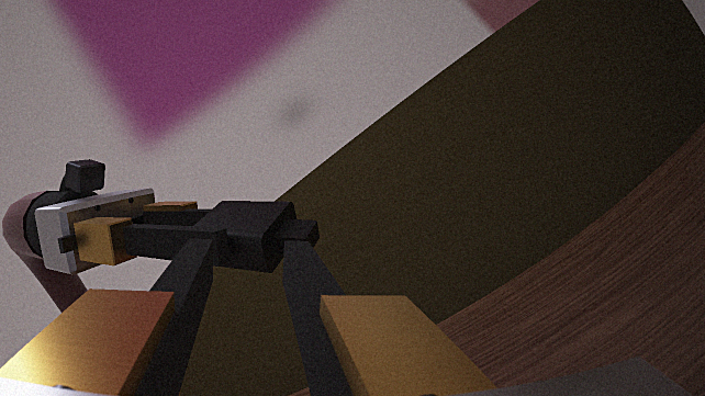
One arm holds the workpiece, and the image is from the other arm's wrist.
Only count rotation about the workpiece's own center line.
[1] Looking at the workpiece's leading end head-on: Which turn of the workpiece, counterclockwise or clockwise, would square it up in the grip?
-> Clockwise
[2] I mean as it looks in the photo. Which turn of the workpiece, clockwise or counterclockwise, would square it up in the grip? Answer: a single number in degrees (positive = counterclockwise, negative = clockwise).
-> -19.6
